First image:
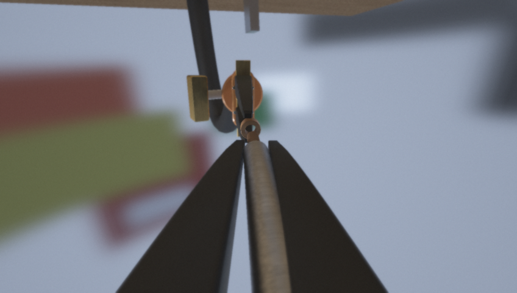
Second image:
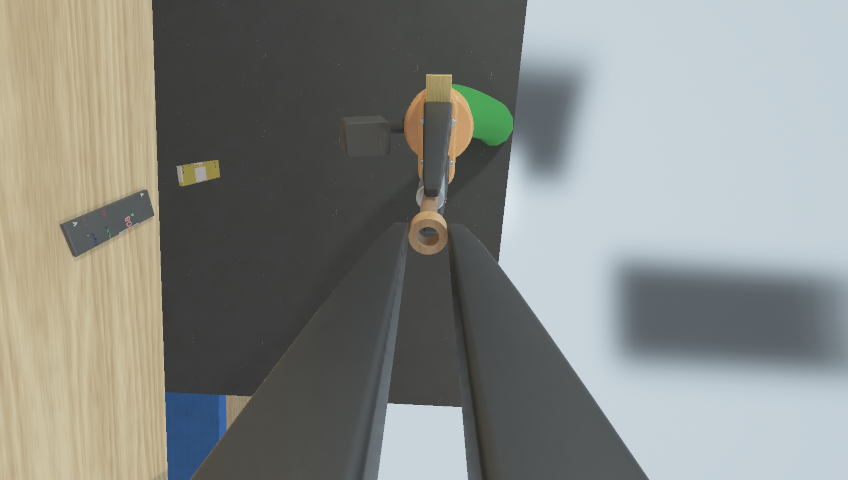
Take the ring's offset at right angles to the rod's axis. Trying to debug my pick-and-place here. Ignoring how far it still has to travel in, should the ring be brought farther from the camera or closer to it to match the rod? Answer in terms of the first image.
Closer
